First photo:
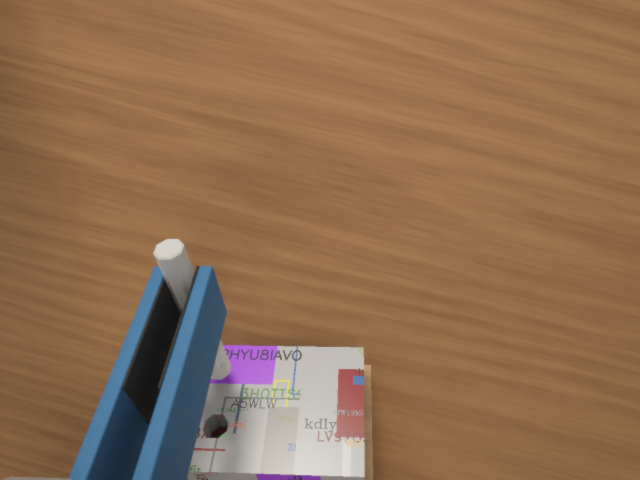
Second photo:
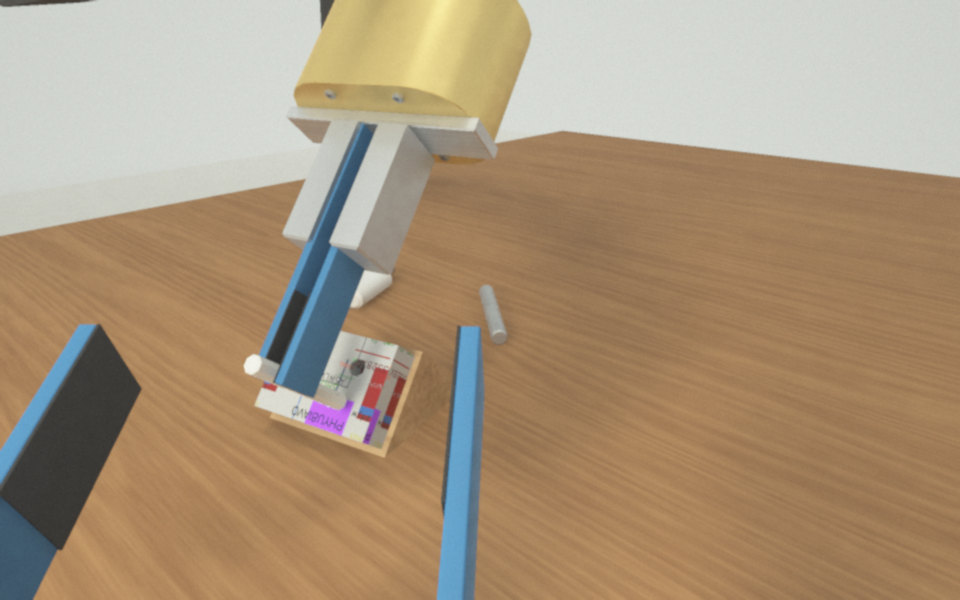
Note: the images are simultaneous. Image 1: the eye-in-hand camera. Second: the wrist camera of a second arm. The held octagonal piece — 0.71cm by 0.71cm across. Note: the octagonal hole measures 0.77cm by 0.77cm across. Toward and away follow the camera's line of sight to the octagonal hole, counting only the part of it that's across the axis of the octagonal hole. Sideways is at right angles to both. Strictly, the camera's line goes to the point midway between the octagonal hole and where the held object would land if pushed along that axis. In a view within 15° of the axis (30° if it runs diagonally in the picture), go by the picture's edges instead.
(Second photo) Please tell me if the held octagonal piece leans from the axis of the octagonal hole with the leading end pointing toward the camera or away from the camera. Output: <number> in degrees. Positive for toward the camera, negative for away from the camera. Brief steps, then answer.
Leading end at x=339, y=401
50 mm back along its center line: x=266, y=370
If it were straight, that would be at x=264, y=370
The difference has a component of 2.0 px toward the camera
At about 2.05 px/mm, that's 2.0 / 2.05 = 1.0 mm
Its back end leans asin(1.0 / 50) = 1° that way, so its leading end points away from the camera
Answer: -1
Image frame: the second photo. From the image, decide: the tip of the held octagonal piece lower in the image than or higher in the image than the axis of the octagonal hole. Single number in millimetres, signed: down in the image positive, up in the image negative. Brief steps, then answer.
Leading end at x=339, y=401, octagonal hole at x=357, y=367
Gap along the axis ≈ 4.8 mm
Pushed straight in, it lands at x=345, y=404
Its miss has a component of 38.5 px down in the image
Scale that way ≈ 2.31 px/mm
Offset = 38.5 / 2.31 = 16.7 mm
Answer: +16.7
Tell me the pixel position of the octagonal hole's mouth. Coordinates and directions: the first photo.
x=215, y=425
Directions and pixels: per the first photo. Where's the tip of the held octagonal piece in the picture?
x=220, y=370
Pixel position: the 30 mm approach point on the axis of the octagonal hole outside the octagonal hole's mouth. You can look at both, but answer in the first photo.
x=193, y=377
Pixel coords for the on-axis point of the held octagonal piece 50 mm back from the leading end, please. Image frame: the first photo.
x=177, y=270
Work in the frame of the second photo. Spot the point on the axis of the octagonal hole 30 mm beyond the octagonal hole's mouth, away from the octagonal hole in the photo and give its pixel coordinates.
x=318, y=346
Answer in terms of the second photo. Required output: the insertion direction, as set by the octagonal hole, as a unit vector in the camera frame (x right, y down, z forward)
[0.37, 0.36, 0.85]
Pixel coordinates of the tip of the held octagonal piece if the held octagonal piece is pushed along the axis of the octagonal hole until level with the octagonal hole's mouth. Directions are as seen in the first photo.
x=222, y=377
